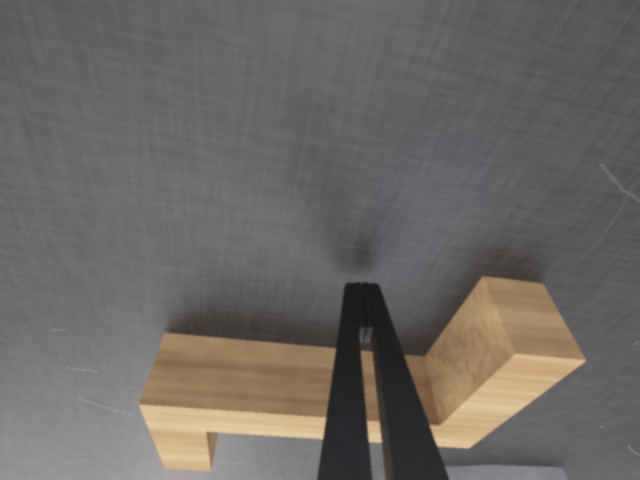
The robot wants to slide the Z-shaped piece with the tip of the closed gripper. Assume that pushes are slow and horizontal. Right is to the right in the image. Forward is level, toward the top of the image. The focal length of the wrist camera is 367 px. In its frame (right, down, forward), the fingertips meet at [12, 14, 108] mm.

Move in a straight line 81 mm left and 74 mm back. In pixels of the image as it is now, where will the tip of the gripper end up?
[161, 396]

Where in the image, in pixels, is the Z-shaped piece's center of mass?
[321, 392]

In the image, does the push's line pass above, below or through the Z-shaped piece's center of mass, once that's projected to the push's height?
Above it

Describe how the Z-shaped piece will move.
It slides, and turns counterclockwise by about 25° (seen from above).

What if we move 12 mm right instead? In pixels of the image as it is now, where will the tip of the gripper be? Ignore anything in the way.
[402, 288]

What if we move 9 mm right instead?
[391, 288]

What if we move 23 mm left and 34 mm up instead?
[271, 407]
